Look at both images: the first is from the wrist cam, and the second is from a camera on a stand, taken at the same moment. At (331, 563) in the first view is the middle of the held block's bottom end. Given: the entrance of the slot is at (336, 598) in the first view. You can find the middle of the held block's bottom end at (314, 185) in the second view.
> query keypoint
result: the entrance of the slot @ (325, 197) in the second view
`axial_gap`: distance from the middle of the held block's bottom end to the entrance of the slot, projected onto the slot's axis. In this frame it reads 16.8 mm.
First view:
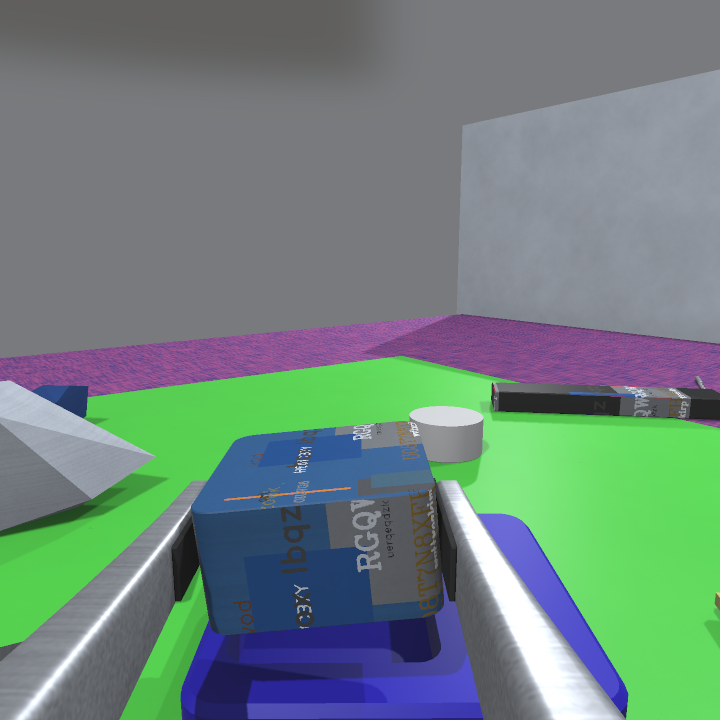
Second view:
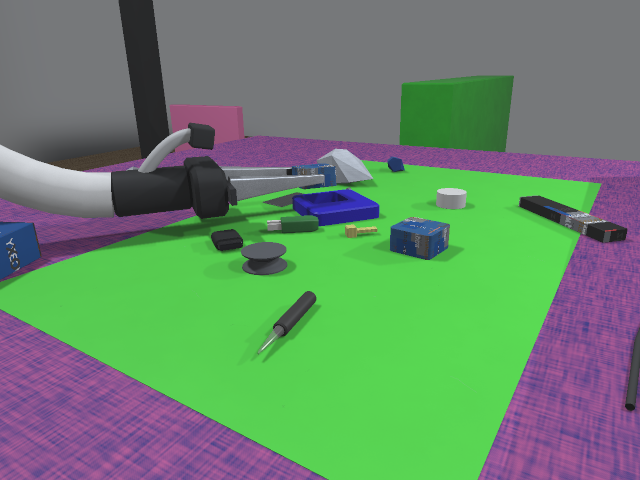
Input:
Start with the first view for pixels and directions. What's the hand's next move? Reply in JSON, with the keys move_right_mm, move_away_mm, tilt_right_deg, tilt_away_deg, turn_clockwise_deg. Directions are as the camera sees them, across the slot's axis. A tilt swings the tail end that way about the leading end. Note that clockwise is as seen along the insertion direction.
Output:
{"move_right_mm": 1.0, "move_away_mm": 13.5, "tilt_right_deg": 6, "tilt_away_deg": 0, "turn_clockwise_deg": 0}

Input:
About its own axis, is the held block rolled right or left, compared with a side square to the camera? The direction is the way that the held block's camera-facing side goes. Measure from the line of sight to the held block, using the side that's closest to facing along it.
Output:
Left

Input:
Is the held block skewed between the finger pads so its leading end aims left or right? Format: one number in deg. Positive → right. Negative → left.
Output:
5.7

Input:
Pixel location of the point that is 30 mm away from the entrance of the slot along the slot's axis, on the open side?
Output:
(335, 481)

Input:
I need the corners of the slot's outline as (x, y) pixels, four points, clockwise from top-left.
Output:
(257, 551), (421, 550), (444, 662), (220, 663)

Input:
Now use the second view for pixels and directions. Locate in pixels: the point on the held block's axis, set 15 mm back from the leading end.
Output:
(313, 173)

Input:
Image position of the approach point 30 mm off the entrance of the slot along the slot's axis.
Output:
(324, 173)

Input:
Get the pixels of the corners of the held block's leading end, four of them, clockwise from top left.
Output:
(292, 185), (324, 181), (337, 185), (303, 189)

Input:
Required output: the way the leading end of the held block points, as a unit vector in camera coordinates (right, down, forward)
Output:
[0.05, 0.97, 0.25]

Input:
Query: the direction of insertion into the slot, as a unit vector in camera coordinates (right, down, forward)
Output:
[0.02, 0.94, 0.34]

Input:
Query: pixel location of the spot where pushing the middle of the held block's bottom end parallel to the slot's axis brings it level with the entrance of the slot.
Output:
(314, 198)

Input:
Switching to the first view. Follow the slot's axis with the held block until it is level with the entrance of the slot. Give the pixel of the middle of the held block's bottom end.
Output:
(332, 633)

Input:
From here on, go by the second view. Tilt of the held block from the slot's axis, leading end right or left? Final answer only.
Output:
Right

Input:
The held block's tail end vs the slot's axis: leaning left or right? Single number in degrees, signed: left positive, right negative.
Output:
2.0
